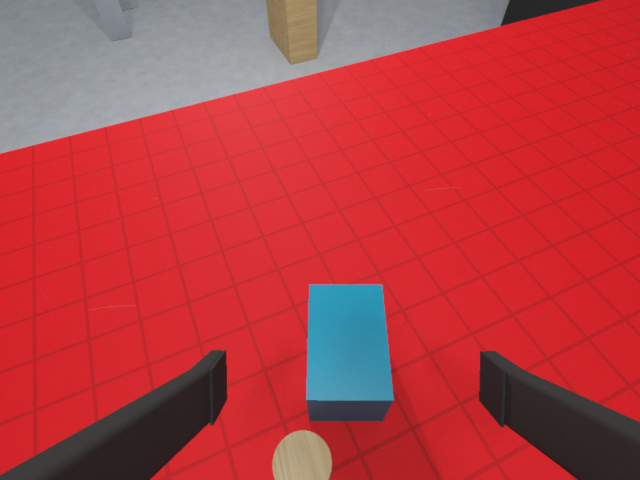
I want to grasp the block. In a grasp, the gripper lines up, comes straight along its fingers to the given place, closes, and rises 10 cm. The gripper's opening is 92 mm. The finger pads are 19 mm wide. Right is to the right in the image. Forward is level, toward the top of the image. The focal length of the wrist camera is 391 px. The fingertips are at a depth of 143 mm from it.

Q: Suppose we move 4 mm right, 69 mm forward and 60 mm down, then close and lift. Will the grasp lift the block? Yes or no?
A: No
